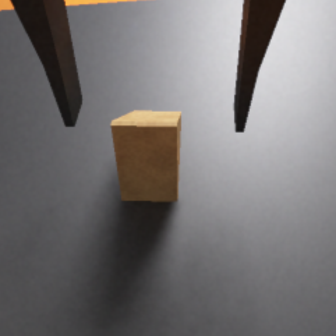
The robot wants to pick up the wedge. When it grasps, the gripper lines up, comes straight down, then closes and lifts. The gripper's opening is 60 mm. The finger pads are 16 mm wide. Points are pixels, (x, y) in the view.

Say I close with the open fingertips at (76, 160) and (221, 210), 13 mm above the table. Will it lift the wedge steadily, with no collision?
Yes
